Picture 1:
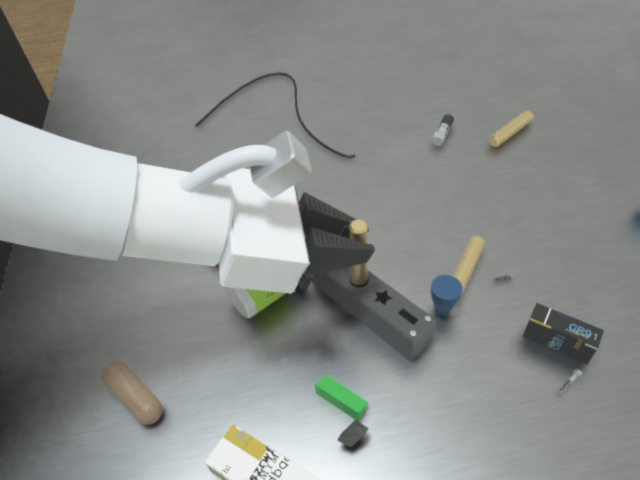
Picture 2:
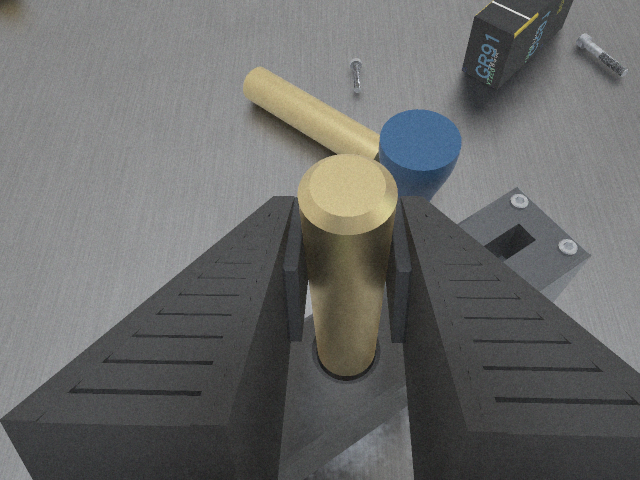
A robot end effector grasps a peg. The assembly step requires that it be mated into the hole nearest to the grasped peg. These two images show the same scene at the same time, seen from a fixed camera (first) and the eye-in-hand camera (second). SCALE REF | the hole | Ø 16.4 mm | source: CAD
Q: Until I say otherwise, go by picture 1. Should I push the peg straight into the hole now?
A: Yes. It's lined up and straight, so guide it straight in.
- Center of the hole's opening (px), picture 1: [358, 279]
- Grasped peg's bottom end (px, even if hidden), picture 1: [358, 279]
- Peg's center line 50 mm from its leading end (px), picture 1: [358, 244]
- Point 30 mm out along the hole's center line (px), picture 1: [358, 259]
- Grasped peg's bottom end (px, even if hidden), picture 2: [346, 350]
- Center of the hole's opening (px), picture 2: [345, 350]
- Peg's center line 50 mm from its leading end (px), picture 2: [346, 263]
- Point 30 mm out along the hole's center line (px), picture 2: [346, 305]
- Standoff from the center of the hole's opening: 0.2 mm
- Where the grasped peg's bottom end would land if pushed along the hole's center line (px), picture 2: [346, 350]
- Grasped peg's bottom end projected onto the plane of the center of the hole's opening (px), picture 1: [358, 279]
